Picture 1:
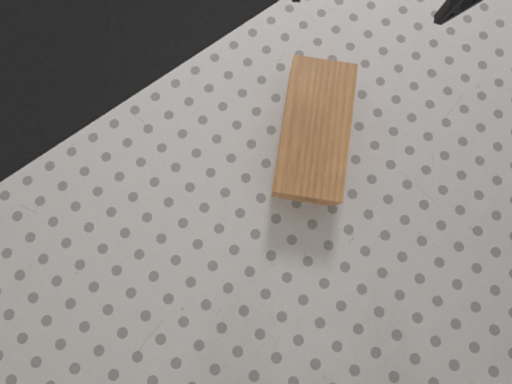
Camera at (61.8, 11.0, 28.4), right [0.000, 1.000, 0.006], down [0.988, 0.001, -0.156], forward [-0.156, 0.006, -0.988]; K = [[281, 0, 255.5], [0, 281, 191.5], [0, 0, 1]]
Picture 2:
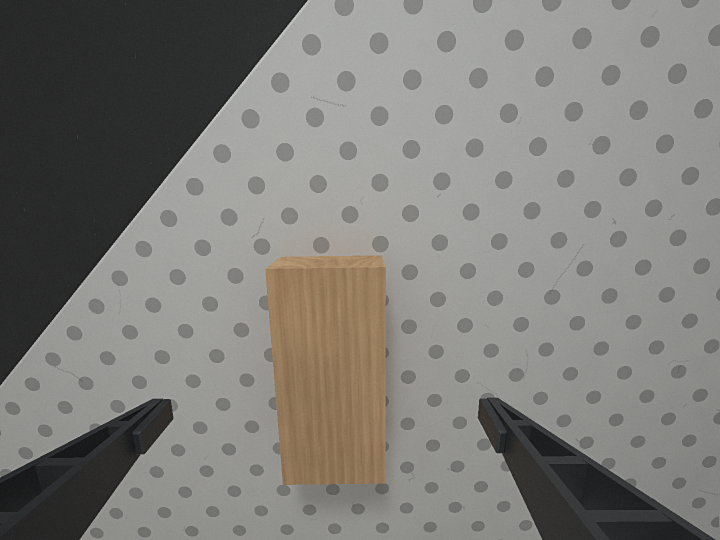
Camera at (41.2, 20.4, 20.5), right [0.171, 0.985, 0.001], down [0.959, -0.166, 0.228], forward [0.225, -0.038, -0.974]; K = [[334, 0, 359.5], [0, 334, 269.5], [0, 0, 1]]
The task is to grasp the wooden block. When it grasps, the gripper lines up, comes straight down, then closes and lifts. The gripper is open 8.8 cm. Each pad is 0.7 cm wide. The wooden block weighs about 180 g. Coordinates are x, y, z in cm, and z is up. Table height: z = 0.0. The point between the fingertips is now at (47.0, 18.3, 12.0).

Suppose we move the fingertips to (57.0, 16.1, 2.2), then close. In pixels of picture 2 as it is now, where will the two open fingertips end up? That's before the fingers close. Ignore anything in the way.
(268, 451) and (404, 450)

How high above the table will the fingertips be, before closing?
2.2 cm

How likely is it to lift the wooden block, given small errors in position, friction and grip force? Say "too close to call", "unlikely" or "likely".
likely

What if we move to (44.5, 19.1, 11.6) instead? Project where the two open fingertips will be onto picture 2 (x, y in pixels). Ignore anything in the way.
(181, 317) and (492, 316)

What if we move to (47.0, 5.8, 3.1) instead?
(43, 342) and (200, 341)

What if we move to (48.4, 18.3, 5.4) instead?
(254, 347) and (433, 346)

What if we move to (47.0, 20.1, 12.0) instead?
(232, 399) and (539, 398)
